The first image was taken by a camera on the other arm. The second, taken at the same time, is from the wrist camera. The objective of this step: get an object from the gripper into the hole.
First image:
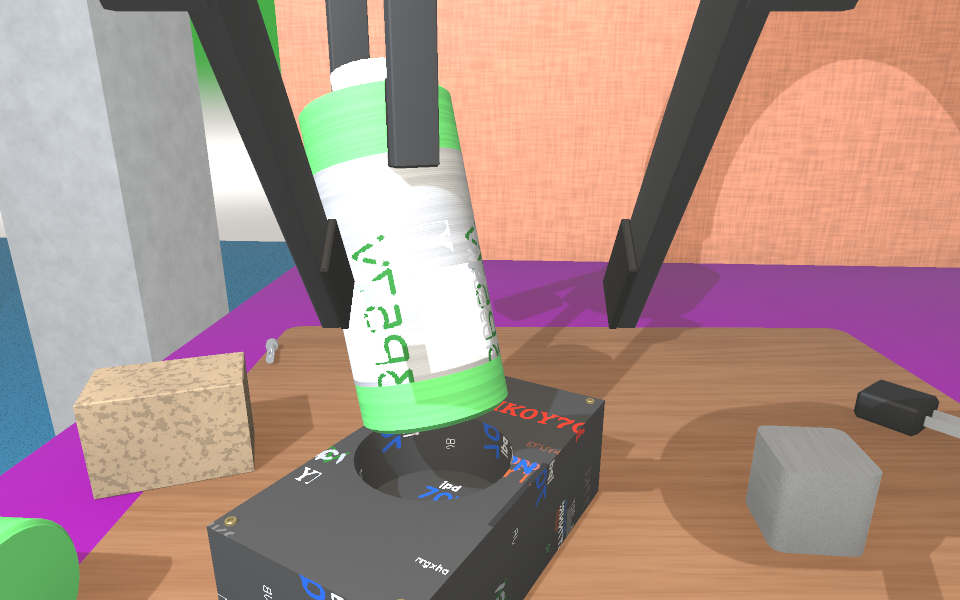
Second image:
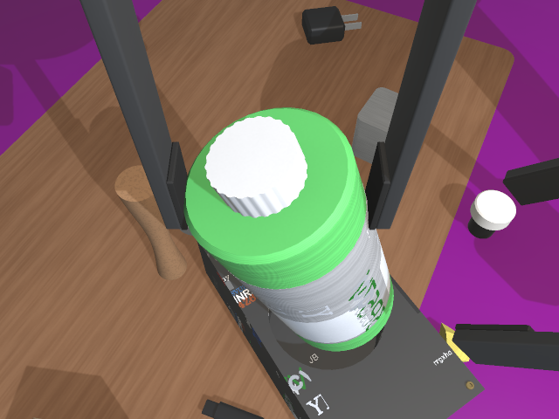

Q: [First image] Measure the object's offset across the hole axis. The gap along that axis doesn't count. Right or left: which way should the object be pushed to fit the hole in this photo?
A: It should be pushed to the left.
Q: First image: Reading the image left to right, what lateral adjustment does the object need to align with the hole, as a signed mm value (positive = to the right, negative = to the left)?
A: -1.5 mm
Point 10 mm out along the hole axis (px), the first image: x=433, y=430
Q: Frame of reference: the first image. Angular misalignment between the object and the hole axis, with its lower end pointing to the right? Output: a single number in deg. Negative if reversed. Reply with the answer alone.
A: 10
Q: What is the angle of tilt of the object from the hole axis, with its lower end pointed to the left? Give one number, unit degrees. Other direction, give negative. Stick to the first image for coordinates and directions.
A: -10
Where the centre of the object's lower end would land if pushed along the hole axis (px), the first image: x=438, y=457
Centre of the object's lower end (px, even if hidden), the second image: x=337, y=296
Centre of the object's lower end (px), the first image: x=436, y=411
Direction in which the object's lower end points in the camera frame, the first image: [0.19, 0.98, 0.08]
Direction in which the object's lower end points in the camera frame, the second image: [0.30, 0.45, 0.84]
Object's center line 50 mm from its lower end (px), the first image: x=411, y=286
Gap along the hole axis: 20.8 mm
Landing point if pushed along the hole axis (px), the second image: x=333, y=310
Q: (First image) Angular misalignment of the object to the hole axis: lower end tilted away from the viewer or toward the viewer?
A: Toward
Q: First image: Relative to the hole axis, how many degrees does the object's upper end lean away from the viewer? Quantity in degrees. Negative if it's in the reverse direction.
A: 15
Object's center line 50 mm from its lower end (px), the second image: x=315, y=260
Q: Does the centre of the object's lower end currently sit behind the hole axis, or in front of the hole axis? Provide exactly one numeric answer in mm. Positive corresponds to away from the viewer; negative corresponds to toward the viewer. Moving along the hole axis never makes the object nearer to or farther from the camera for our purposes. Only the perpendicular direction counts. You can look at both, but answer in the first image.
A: -3.7
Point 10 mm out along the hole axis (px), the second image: x=328, y=303
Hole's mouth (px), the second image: x=326, y=310
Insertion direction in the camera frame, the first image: [0.00, 0.95, 0.32]
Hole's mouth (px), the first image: x=434, y=452
